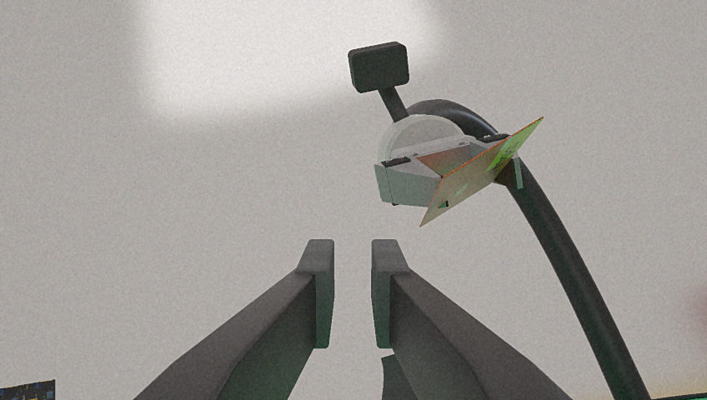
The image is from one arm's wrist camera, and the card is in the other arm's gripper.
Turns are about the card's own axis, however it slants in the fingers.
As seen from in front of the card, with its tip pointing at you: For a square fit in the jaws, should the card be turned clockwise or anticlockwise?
Clockwise

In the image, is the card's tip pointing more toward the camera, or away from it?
Toward
